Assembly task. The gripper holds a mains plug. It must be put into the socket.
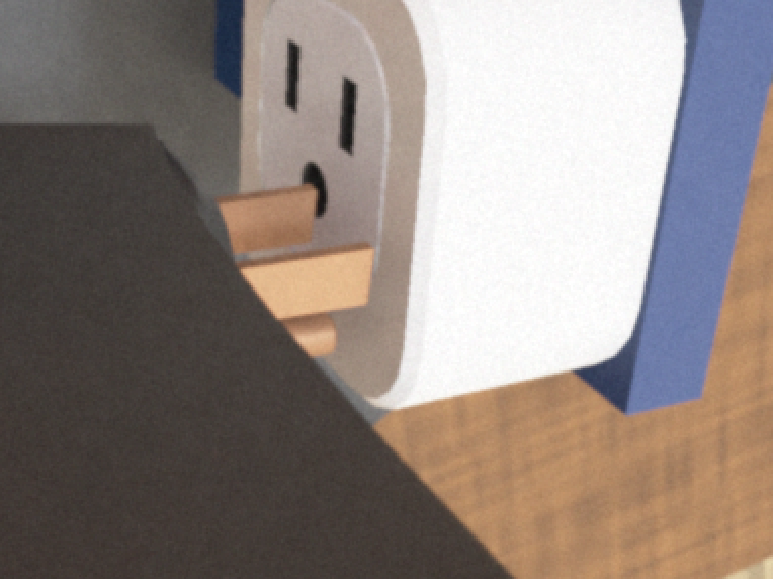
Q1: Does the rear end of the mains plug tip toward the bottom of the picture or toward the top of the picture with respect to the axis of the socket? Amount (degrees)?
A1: 2 deg up
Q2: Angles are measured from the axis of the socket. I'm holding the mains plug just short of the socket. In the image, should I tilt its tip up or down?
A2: Up
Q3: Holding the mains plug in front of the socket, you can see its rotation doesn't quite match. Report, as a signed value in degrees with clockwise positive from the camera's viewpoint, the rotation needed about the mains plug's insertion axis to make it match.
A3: -3 degrees
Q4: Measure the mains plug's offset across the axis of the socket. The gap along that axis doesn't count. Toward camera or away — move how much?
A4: 4 mm away from the camera.
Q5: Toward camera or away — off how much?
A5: 4 mm toward the camera.
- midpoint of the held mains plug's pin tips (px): [335, 284]
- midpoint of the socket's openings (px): [316, 140]
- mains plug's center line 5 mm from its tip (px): [291, 291]
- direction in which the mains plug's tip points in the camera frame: [0.96, -0.14, 0.25]
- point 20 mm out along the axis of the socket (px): [142, 169]
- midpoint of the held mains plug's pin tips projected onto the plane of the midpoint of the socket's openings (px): [360, 279]
